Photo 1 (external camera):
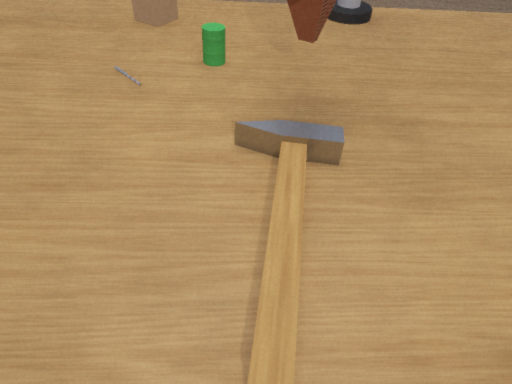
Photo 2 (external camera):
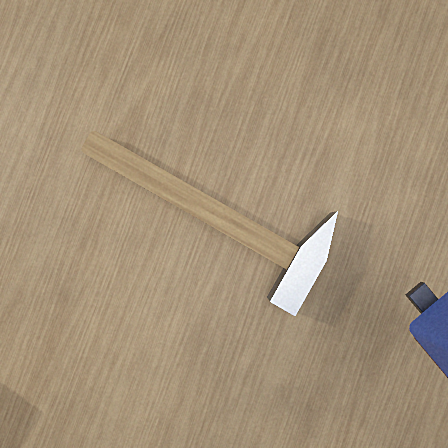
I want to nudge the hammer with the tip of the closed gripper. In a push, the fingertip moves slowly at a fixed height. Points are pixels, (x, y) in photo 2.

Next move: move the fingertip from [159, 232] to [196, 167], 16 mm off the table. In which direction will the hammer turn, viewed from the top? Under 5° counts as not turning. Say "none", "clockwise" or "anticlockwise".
clockwise
